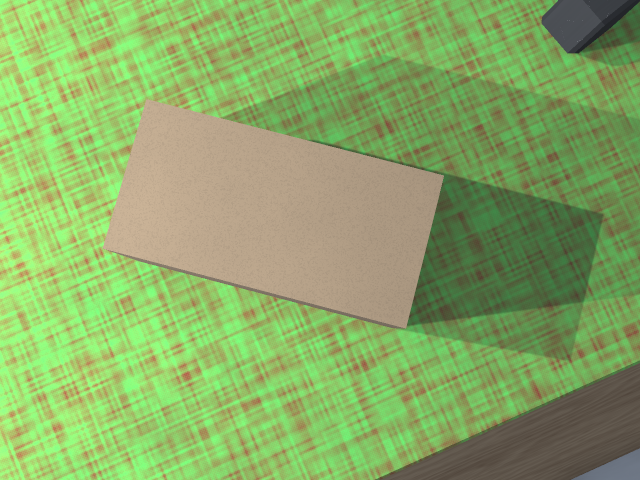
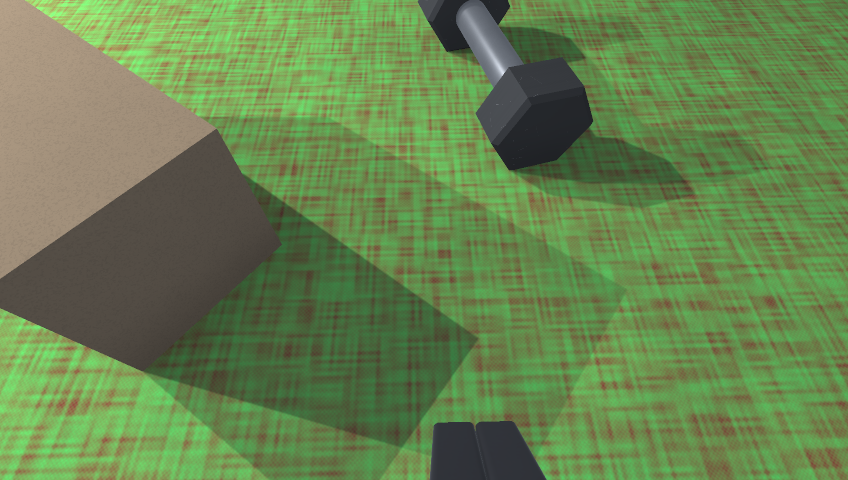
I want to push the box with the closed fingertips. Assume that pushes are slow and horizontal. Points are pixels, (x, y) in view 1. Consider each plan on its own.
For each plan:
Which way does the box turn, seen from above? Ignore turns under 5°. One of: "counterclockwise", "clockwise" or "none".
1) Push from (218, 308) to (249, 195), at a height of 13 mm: clockwise
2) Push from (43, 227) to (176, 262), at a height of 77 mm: counterclockwise
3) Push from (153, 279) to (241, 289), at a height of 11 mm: none
